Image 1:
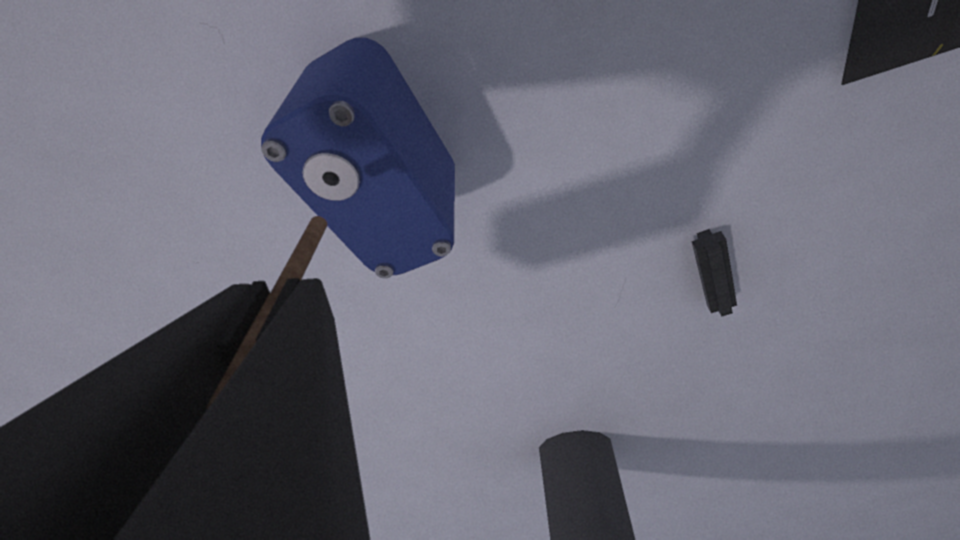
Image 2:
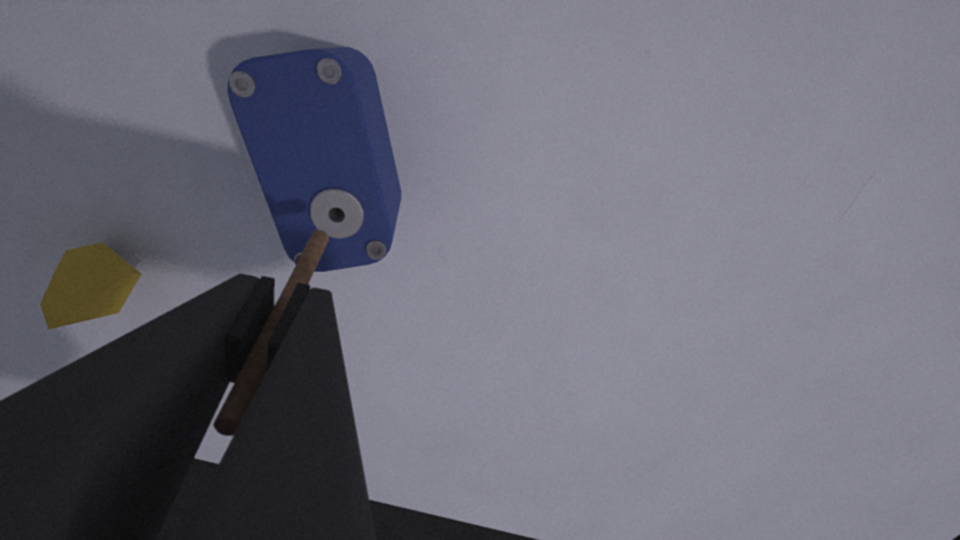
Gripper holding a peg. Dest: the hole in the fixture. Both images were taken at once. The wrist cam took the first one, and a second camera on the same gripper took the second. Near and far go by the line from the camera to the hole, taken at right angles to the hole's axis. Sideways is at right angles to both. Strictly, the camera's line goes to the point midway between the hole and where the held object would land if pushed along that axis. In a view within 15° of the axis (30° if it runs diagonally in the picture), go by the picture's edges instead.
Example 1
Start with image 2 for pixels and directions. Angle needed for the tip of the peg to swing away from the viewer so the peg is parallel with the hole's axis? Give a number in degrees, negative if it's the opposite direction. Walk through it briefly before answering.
If it were straight, the peg would be seen about 26° from end-on
It's seen about 35° from end-on
Its rear end leans 35 - 26 = 9° away from the viewer, so its tip points toward the viewer
So: 9
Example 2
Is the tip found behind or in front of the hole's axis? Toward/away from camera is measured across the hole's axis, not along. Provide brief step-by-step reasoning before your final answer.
Image 2: tip at (320, 235), hole at (336, 215)
Image 1: tip at (319, 222), hole at (330, 178)
Let g be the gap along the axis, d the offset away from image 2's camera, and s the offset to the right in image 2
s ≈ -0.8 mm
In image 2 it looks 6.4 mm out along the axis: 0.4 g + 0.92 d + 0.01 s = 6.4
In image 1 it looks 10.9 mm out along the axis: 0.59 g - 0.79 d + 0.18 s = 10.9
Solving: g = 17.7 mm, d = -0.7 mm
So: in front
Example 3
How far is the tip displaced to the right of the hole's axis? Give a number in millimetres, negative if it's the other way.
-0.8
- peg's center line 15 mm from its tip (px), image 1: (301, 256)
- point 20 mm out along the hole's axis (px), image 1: (313, 225)
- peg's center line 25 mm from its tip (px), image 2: (290, 299)
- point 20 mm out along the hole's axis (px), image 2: (320, 243)
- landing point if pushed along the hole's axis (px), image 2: (335, 211)
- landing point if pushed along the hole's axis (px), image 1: (334, 181)
